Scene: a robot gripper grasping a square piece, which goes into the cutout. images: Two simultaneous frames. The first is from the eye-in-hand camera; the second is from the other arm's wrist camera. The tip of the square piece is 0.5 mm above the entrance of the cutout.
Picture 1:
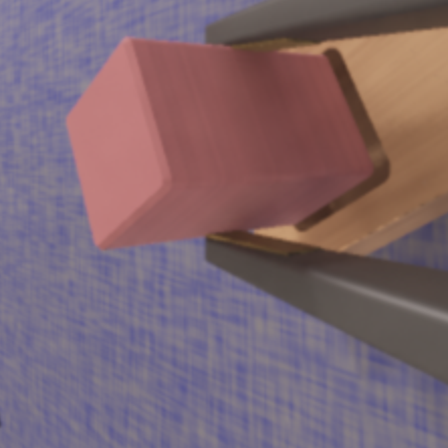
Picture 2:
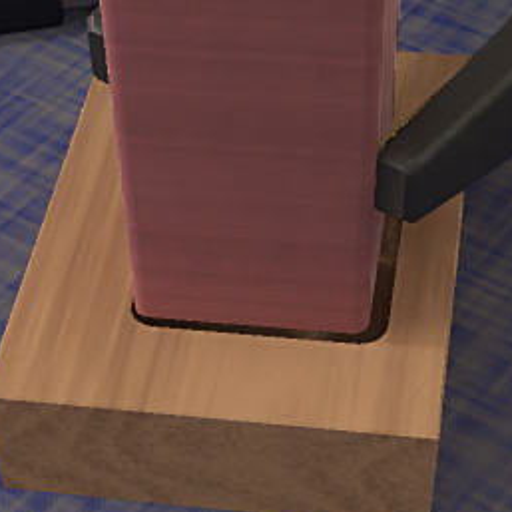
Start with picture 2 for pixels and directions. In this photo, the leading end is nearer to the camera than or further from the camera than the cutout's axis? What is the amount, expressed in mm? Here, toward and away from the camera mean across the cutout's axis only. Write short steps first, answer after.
Picture 2: leading end at [265, 251], cutout at [272, 247]
Picture 1: leading end at [309, 142], cutout at [315, 142]
Let g be the gap along the axis, d the offset away from picture 2's camera, and s the offset to the right in picture 2
s ≈ -1.1 mm
In picture 2 it looks -0.6 mm out along the axis: 0.75 g + 0.66 d = -0.6
In picture 1 it looks 1.6 mm out along the axis: 0.7 g - 0.58 d - 0.42 s = 1.6
Solving: g = 0.4 mm, d = -1.4 mm
Answer: Nearer, 1.4 mm
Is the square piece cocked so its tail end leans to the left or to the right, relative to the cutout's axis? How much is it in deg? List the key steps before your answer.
Leading end at [265, 251]
30 mm back along its center line: [262, 89]
If it were straight, that would be at [262, 89]
The difference has a component of 0.6 px to the left
At about 7.04 px/mm, that's 0.6 / 7.04 = 0.1 mm
Its tail end leans asin(0.1 / 30) = 0° that way
Answer: 0°
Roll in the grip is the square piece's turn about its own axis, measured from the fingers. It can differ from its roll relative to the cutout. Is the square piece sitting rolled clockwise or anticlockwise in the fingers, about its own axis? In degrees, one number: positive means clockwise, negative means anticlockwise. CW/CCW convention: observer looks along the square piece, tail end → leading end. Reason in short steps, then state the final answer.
Across its leading end, its midline runs from [162, 243] to [371, 259]
Square in the fingers, that would run from [184, 211] to [351, 294]
So it's rolled about 30° anticlockwise
Answer: -30
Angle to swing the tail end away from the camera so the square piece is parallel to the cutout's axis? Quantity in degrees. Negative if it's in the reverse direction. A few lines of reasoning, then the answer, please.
Leading end at [265, 251]
30 mm back along its center line: [262, 89]
If it were straight, that would be at [262, 89]
The difference has a component of 0.1 px nearer to the camera
At about 4.28 px/mm, that's 0.1 / 4.28 = 0.0 mm
Its tail end leans asin(0.0 / 30) = 0° that way
Answer: 0
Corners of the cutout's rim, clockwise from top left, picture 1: [252, 115], [335, 40], [396, 175], [296, 237]
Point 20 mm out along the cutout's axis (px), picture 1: [260, 143]
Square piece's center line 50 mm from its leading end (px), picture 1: [153, 146]
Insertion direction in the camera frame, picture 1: [0.79, 0.00, 0.61]
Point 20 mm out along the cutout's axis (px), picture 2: [271, 143]
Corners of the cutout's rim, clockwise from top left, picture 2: [172, 159], [409, 176], [385, 346], [125, 324]
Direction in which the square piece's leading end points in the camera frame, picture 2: [0.05, 0.60, 0.80]
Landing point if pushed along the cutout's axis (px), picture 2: [265, 253]
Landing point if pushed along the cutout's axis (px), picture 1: [310, 142]
